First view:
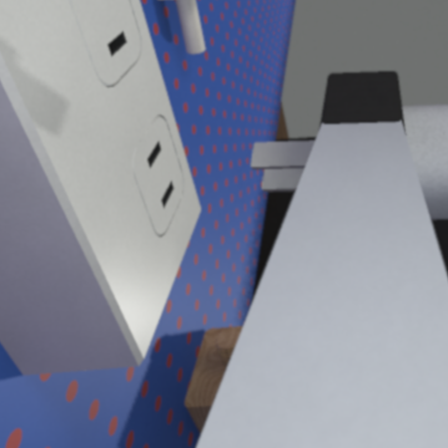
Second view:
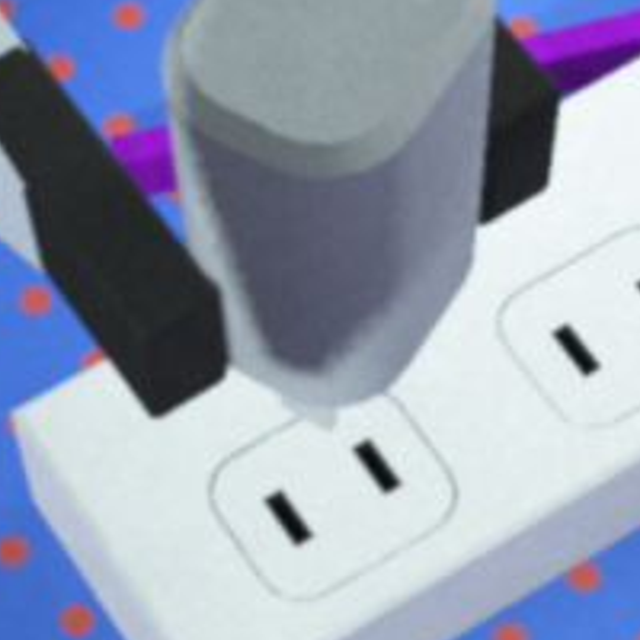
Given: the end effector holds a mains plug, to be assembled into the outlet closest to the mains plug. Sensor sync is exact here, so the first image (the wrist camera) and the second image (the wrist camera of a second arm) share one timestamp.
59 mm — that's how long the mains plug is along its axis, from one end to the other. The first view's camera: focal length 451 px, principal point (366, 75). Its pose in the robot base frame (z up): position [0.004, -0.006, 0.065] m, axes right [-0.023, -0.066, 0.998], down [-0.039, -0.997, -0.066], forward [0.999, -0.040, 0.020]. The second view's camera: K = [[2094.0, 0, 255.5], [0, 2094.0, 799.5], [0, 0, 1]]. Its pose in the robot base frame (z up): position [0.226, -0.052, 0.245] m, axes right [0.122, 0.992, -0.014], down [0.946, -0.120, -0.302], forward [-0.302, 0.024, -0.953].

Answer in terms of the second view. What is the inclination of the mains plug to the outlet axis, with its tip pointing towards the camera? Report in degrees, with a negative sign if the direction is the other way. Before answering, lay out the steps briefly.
If it were straight, the mains plug would be seen about 29° from end-on
It's seen about 30° from end-on
Its rear end leans 30 - 29 = 1° further from the camera, so its tip points nearer to the camera
Answer: +1

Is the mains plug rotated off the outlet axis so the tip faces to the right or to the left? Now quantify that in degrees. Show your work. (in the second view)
Tip at (339, 372)
50 mm back along its center line: (331, 82)
If it were straight, that would be at (353, 86)
The difference has a component of 22.6 px to the left
At about 11.48 px/mm, that's 22.6 / 11.48 = 2.0 mm
Its rear end leans asin(2.0 / 50) = 2° that way, so its tip points to the right
Answer: Right, 2°

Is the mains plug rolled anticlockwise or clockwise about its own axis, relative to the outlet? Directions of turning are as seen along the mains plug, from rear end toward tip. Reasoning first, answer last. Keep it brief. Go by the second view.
Across its tip, its midline runs from (315, 359) to (364, 385)
Matched to the outlet, that would run from (324, 351) to (355, 393)
So it's rolled about 25° anticlockwise
Answer: Anticlockwise

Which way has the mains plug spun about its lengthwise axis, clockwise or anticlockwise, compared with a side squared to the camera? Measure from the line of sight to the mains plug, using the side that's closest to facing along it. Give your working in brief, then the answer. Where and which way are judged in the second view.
Across its tip, its midline runs from (315, 359) to (364, 385)
Square to the camera, that would run from (310, 373) to (368, 371)
So it's rolled about 33° clockwise
Answer: Clockwise

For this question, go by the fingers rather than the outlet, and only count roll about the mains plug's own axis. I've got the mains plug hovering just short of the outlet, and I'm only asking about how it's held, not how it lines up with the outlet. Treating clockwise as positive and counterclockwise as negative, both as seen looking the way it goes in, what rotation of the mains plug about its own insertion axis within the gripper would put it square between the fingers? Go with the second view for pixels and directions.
25°

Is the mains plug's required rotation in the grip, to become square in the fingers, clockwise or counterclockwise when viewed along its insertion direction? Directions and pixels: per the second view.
Clockwise

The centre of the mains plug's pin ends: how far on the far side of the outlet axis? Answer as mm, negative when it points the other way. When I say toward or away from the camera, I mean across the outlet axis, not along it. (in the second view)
+2.5

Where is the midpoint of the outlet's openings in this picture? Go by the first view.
(161, 174)

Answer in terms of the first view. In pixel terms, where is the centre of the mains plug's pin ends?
(258, 167)

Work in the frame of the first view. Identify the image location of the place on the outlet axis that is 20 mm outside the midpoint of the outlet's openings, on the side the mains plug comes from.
(241, 169)

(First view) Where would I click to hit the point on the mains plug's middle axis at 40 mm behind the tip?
(421, 163)

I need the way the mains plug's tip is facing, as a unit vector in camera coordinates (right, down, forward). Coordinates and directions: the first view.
[-1.00, 0.03, -0.01]

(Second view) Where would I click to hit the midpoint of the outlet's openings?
(332, 492)

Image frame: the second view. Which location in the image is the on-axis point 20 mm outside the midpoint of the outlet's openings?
(336, 412)

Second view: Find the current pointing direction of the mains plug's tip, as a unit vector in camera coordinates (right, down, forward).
[0.05, 0.31, 0.95]

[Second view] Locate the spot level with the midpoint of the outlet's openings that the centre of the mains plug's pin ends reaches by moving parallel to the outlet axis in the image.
(334, 473)

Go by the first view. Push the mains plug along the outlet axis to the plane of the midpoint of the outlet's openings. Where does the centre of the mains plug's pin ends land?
(156, 175)
